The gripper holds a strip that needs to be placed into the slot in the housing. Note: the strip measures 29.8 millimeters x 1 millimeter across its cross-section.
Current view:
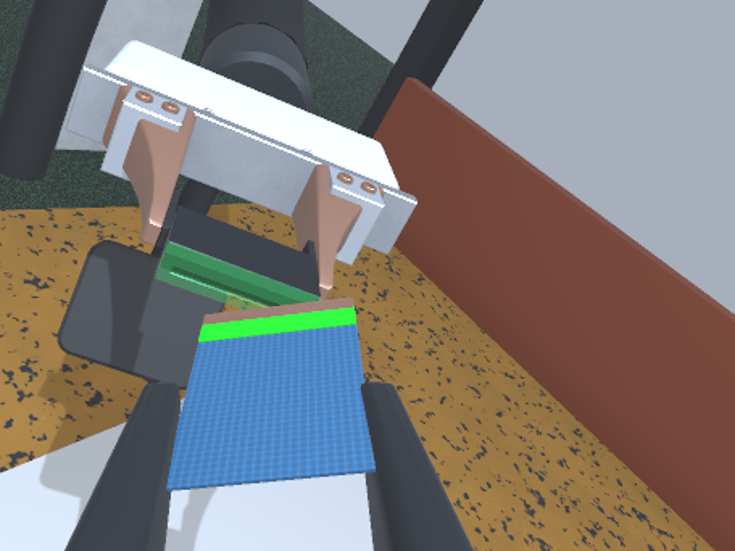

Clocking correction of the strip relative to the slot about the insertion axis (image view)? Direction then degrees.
CW 32 deg
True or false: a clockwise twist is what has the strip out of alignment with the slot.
False
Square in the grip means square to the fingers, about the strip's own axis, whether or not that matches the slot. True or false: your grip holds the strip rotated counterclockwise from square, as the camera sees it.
True
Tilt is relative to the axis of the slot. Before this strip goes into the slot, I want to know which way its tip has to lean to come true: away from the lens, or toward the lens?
Toward the lens
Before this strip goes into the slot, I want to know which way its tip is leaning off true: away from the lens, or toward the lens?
Away from the lens
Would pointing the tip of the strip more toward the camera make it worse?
No
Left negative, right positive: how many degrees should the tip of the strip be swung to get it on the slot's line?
-3°
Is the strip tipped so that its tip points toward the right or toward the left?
Its tip points toward the right.
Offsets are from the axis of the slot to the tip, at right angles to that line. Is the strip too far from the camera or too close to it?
Too close to the camera, by 3 mm.
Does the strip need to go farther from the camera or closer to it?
Farther from the camera, by 3 mm.
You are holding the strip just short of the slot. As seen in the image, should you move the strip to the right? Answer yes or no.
No
